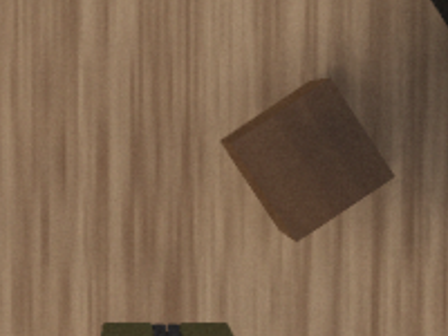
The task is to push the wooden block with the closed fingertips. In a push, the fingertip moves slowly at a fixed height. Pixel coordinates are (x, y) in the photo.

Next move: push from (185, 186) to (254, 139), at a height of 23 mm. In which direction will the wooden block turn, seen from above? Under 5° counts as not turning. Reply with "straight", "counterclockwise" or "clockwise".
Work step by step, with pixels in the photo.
In the photo, it goes mostly right.
The center of mass is at (303, 157). Projected to the push's height, it's at (309, 159).
The push's line passes above the center of mass.
Pushing right, above the center of mass, turns it clockwise.
Answer: clockwise
